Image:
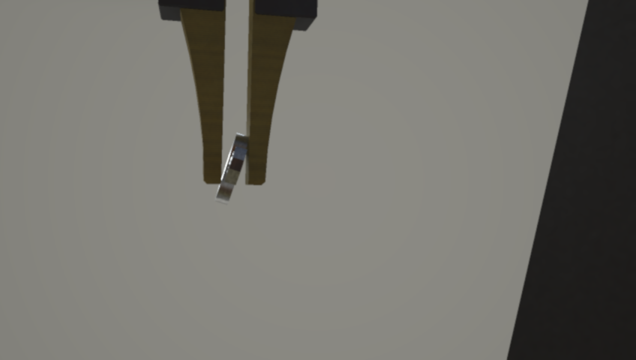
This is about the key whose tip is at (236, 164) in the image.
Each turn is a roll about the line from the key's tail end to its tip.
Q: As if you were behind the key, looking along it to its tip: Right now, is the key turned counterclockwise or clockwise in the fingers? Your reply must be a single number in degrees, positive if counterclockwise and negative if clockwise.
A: 16.4
